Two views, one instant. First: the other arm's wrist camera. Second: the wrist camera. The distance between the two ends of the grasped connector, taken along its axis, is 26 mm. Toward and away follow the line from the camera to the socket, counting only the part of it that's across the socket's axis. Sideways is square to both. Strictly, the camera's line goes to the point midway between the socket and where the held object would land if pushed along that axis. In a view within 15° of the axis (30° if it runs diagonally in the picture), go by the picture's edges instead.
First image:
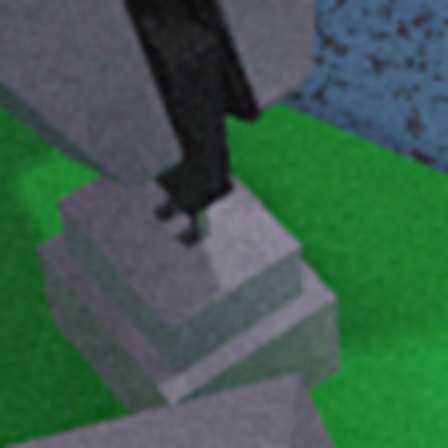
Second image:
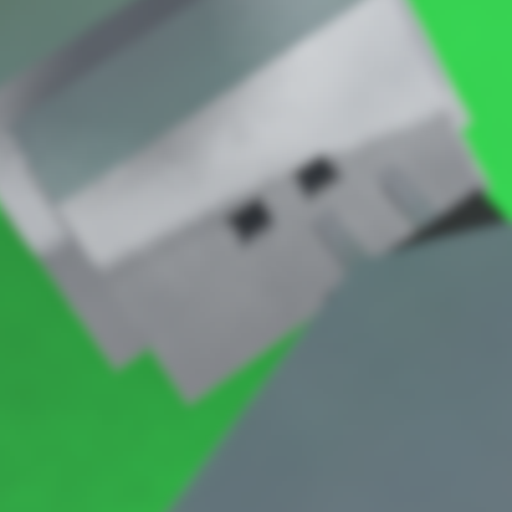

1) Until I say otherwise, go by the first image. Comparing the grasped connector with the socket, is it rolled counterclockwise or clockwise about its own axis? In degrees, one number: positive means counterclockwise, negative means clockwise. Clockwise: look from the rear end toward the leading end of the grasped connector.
0
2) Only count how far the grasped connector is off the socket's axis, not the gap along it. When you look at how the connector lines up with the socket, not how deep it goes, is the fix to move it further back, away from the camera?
Yes
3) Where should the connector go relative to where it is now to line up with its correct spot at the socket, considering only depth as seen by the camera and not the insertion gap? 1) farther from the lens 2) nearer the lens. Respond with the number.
1
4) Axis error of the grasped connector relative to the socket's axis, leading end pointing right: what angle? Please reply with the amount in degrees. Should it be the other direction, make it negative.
0
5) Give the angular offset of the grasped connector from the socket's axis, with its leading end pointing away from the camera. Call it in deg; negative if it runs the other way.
0
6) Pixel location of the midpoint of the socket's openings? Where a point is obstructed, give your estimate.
(177, 223)
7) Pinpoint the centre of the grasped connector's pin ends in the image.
(190, 222)
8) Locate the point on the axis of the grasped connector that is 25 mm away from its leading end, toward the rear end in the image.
(163, 29)
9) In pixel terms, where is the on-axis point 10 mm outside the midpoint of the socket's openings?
(167, 151)
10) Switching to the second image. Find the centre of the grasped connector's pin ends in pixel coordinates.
(356, 198)
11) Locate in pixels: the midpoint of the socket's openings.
(285, 198)
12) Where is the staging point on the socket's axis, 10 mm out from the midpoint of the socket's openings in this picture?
(380, 316)
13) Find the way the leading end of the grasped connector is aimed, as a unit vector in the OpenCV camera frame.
[-0.50, -0.36, 0.79]
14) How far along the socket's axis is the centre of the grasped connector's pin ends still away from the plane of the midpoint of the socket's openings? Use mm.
2.7 mm
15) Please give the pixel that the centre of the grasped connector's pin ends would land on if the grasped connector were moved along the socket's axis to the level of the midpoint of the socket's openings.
(331, 168)
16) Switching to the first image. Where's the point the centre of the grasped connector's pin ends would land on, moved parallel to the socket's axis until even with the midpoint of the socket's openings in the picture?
(193, 241)
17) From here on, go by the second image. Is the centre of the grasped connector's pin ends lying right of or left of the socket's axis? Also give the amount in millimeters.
Right, 2.4 mm
